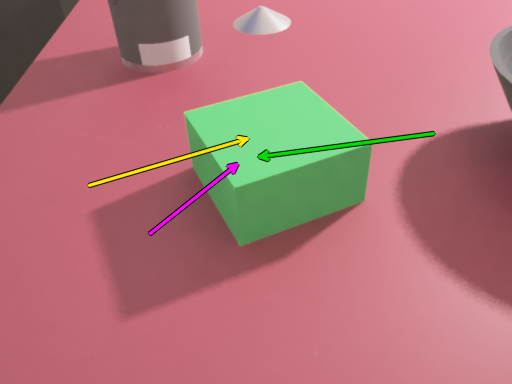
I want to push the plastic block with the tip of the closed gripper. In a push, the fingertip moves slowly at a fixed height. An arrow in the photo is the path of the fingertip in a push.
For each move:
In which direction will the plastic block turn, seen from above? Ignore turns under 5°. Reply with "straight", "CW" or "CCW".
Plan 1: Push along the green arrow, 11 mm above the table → CCW
